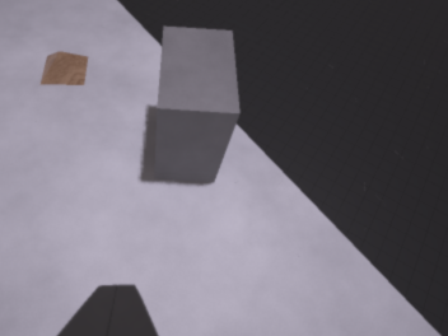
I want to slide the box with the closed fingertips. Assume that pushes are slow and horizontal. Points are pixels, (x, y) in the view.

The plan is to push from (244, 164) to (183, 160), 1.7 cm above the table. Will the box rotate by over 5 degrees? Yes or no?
Yes
